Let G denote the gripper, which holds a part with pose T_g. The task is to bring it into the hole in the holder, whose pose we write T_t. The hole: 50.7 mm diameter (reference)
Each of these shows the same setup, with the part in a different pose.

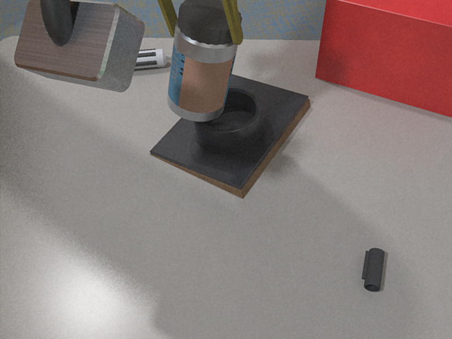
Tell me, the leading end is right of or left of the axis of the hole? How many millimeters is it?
left, 26 mm
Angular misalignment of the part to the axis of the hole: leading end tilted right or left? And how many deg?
left, 16°

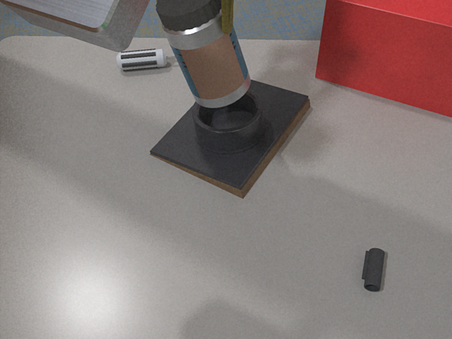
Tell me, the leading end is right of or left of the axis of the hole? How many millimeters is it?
left, 2 mm
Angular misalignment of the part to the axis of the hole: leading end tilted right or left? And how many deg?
right, 11°

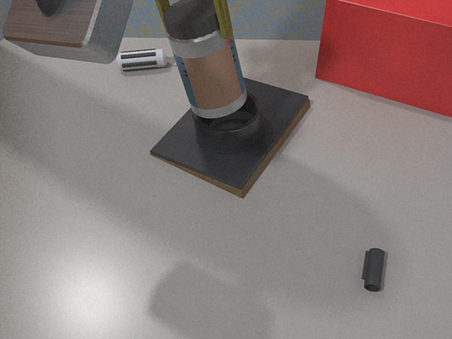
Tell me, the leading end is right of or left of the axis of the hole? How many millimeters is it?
left, 6 mm
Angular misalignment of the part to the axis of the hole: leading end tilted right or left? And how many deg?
right, 6°

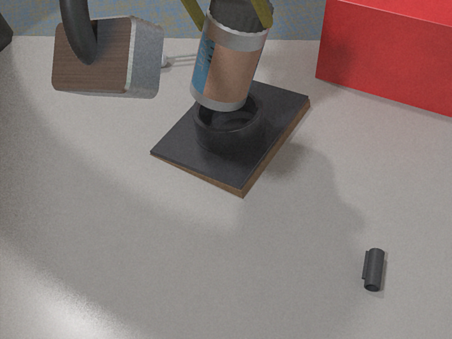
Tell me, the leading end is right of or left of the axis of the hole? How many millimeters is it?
left, 7 mm
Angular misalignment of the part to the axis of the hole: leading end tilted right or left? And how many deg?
left, 20°

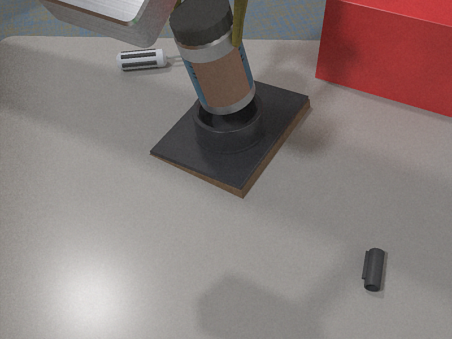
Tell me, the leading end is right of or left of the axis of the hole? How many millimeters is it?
right, 2 mm
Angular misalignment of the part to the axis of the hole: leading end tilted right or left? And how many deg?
right, 9°

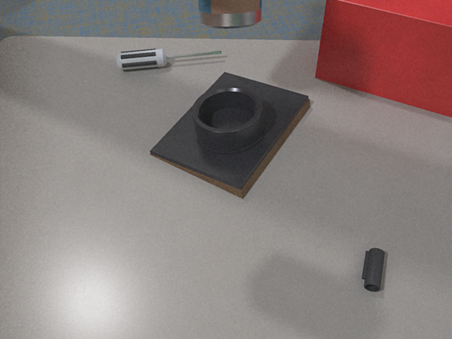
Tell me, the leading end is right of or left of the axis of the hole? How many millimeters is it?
right, 11 mm
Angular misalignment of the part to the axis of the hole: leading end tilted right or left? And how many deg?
left, 5°
